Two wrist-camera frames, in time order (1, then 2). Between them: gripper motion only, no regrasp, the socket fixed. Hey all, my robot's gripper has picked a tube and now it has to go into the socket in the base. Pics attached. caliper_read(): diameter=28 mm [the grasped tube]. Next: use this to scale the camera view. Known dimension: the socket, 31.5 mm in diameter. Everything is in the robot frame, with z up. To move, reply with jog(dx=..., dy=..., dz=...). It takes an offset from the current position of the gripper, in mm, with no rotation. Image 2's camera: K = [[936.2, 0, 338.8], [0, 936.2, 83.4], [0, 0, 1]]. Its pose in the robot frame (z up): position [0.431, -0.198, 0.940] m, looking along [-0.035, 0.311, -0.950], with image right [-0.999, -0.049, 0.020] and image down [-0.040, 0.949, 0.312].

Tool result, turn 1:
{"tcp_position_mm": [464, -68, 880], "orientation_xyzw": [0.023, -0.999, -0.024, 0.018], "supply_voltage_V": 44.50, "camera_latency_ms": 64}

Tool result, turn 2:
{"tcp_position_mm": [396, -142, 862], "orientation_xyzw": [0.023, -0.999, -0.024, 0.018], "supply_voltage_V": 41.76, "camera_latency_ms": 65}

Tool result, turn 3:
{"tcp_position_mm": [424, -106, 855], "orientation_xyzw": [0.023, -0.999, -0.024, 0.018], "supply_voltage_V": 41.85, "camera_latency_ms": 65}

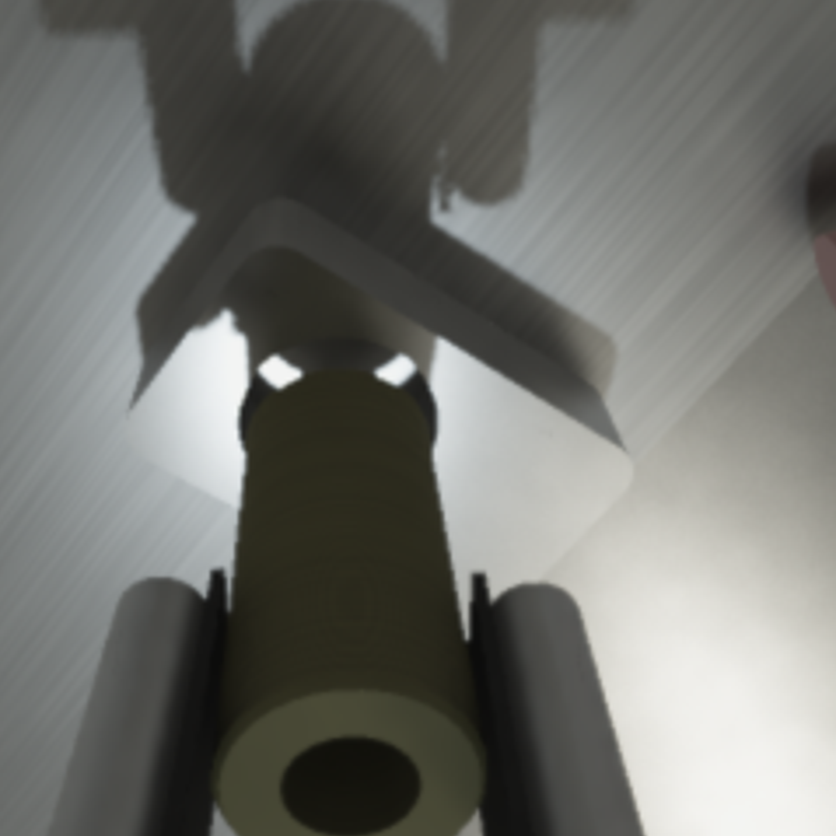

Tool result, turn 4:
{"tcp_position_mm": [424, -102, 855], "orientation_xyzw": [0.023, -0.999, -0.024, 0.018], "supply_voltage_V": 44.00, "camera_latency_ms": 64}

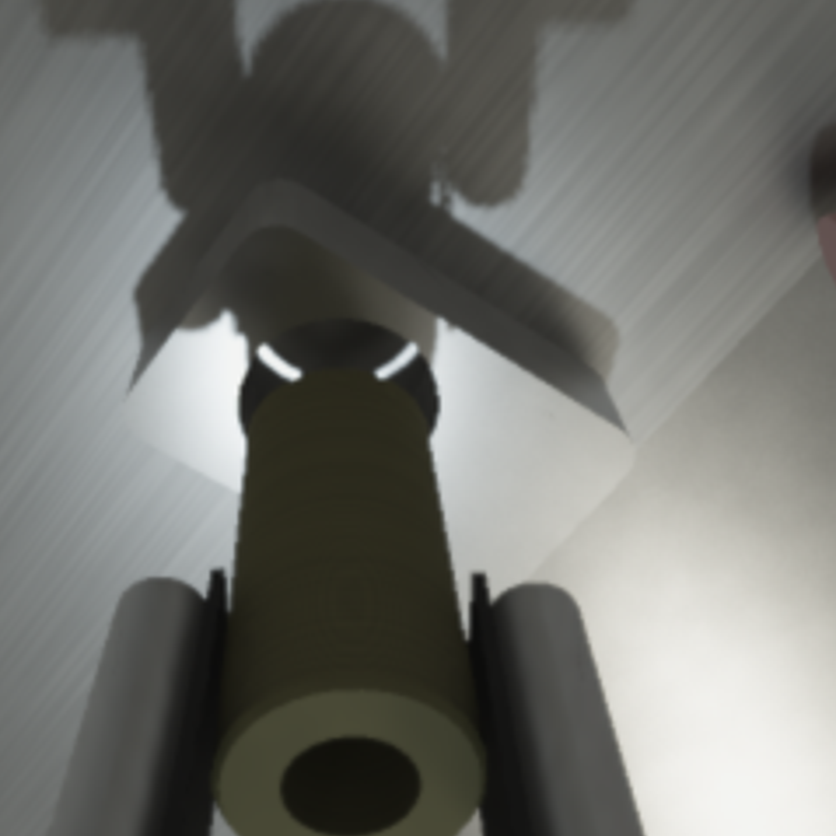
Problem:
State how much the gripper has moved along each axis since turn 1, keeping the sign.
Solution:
[-40, -34, -25]
